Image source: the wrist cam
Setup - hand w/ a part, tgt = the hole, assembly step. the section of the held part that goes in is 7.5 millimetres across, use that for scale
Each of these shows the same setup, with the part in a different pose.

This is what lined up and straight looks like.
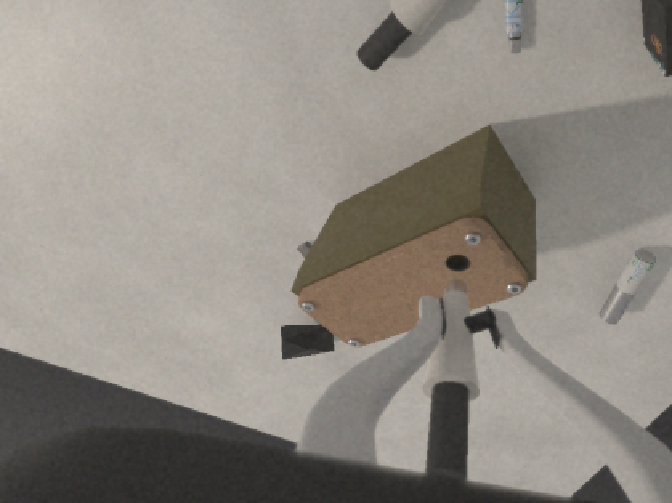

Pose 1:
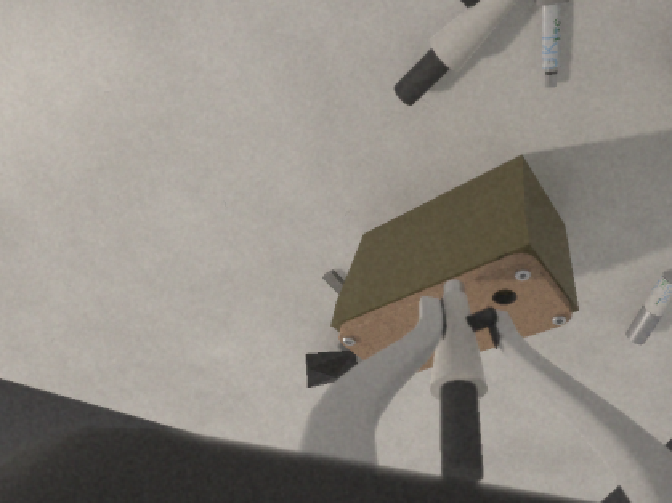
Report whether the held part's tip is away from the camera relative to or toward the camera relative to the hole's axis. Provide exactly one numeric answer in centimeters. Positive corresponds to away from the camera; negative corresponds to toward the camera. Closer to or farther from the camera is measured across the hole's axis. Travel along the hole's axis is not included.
-1.21

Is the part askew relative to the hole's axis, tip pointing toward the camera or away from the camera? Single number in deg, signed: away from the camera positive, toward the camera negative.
+0.6

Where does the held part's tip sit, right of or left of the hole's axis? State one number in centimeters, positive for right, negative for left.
-1.76

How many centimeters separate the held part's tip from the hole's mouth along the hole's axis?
0.47 cm

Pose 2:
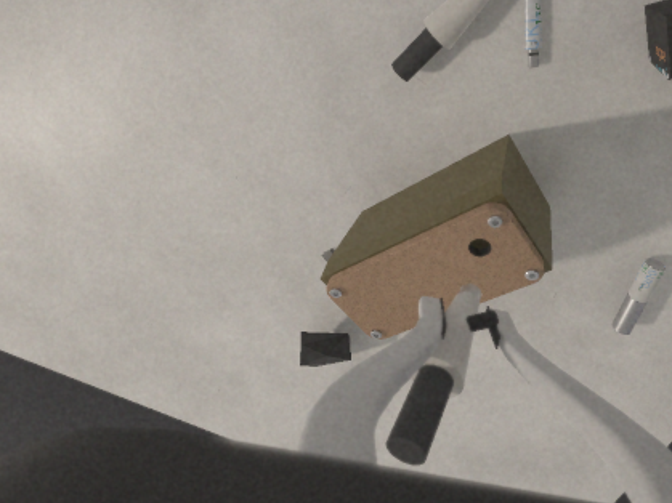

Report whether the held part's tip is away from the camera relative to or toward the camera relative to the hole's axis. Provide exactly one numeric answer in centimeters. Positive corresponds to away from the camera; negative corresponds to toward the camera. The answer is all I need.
-0.09

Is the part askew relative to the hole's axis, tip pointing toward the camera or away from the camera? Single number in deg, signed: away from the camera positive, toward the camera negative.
+2.7

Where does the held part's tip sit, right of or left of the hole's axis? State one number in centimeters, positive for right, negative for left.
-0.22

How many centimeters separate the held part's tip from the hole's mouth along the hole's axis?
2.57 cm

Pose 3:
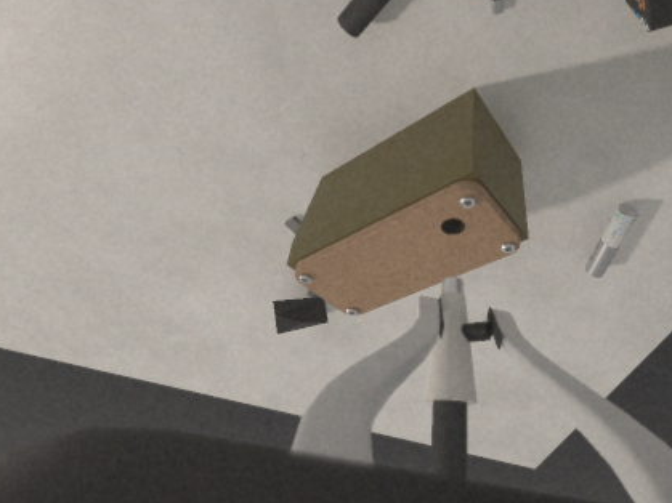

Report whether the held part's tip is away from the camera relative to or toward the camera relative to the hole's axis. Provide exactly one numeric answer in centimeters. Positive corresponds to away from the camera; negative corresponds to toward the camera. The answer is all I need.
+0.23

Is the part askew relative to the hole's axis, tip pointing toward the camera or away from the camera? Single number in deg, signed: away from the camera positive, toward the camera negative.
-17.9

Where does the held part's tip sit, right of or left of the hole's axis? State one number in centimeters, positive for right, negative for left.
-0.06

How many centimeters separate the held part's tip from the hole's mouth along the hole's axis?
2.29 cm

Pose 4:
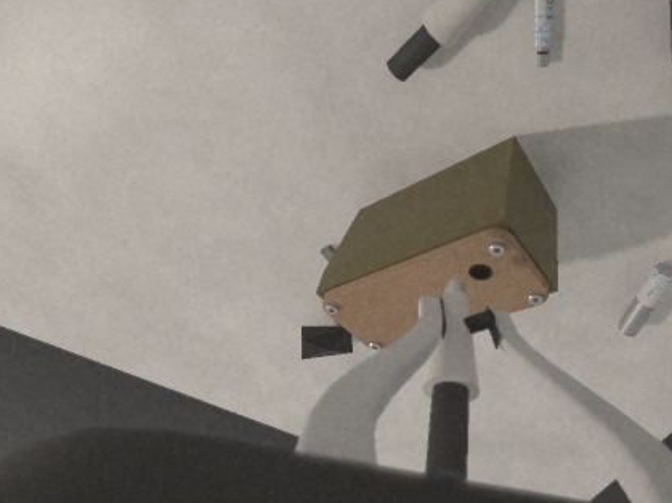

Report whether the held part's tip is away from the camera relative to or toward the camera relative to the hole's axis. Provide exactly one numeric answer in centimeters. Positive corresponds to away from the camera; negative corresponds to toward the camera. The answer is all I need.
-0.50

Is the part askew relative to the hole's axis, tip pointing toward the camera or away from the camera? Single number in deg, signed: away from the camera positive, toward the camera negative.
-0.3

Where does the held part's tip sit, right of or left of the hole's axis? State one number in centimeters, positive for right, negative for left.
-0.80

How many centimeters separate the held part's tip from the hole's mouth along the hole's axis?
1.20 cm

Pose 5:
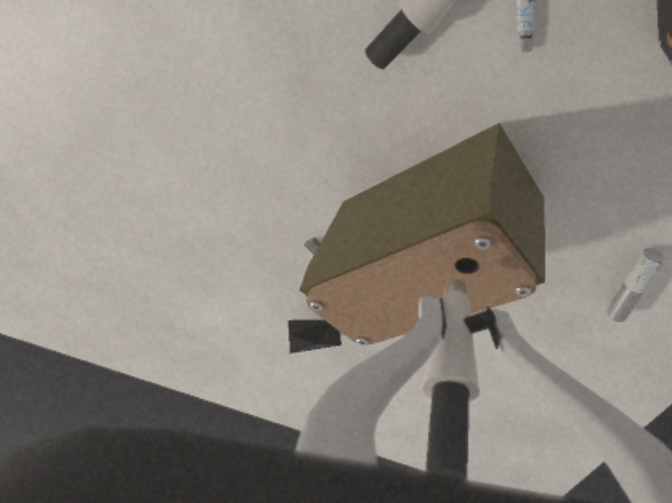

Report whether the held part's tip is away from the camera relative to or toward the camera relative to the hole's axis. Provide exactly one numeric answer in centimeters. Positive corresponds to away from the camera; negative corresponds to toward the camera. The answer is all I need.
-0.06

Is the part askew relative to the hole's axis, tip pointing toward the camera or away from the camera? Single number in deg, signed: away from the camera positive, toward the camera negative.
+2.1

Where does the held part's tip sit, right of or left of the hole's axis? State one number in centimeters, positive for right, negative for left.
-0.32

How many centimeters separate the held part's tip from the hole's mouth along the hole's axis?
1.00 cm

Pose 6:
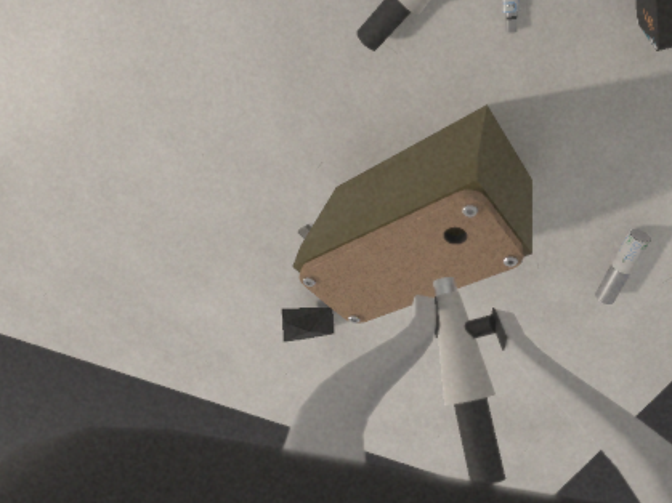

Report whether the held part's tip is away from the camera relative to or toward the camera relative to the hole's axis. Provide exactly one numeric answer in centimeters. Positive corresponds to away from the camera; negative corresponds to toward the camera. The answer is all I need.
-0.05

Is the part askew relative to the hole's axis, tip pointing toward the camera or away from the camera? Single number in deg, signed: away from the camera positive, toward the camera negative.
-29.8

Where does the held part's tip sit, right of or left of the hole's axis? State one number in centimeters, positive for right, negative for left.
-0.30

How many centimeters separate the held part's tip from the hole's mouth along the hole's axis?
2.19 cm

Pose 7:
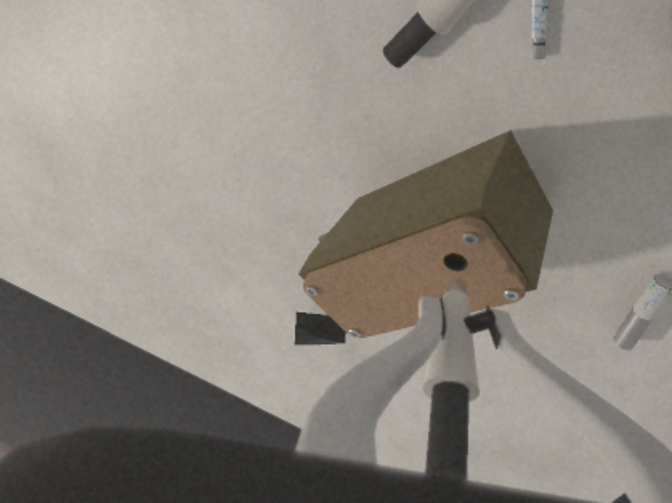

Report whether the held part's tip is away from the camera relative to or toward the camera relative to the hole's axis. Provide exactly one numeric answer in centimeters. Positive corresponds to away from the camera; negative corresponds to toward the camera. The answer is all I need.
+0.06

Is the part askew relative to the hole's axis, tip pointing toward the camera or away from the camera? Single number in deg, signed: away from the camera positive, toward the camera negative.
-0.4

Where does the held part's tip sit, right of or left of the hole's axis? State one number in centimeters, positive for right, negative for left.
+0.25

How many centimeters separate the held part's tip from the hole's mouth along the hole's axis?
1.02 cm
